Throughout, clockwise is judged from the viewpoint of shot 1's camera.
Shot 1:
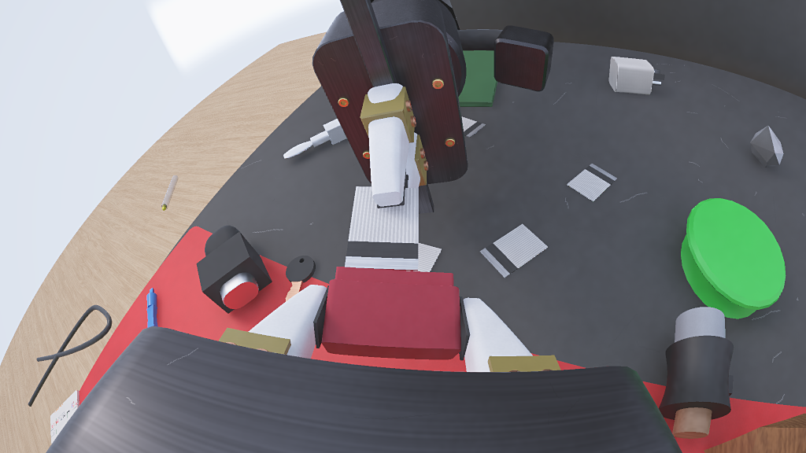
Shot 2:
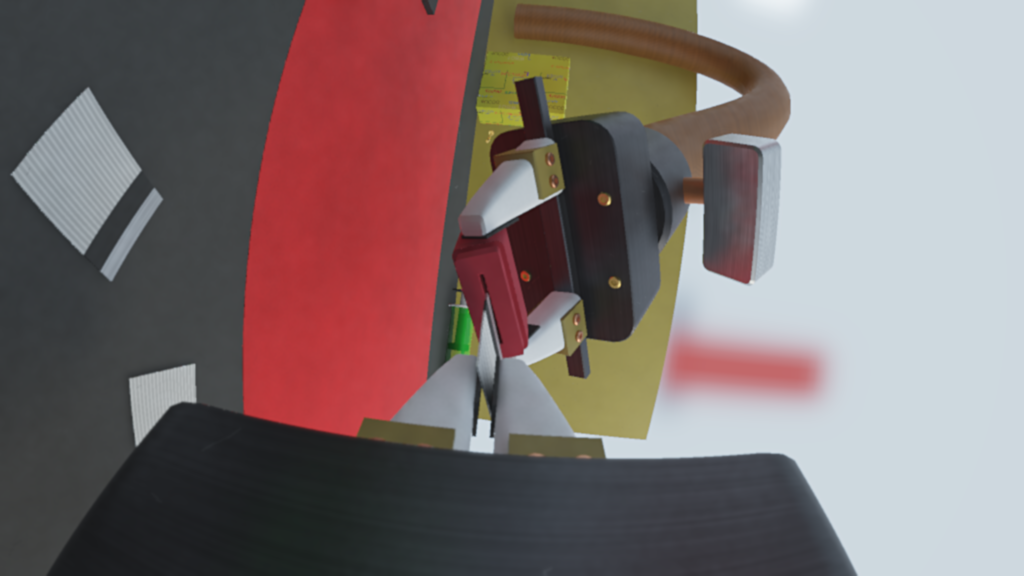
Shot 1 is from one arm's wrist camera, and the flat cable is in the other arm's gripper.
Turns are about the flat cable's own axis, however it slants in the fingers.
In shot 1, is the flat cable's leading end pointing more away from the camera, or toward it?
toward
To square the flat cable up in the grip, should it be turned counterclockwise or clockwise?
counterclockwise
